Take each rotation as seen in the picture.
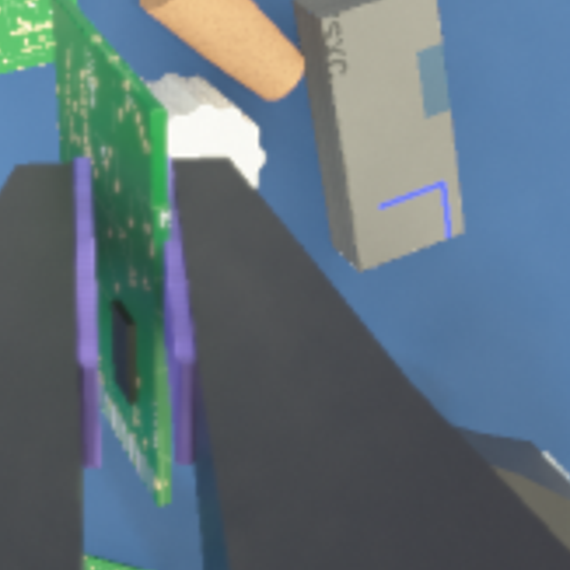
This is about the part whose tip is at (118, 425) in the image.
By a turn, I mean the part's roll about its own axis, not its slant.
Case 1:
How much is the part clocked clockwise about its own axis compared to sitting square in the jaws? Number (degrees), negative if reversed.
-18
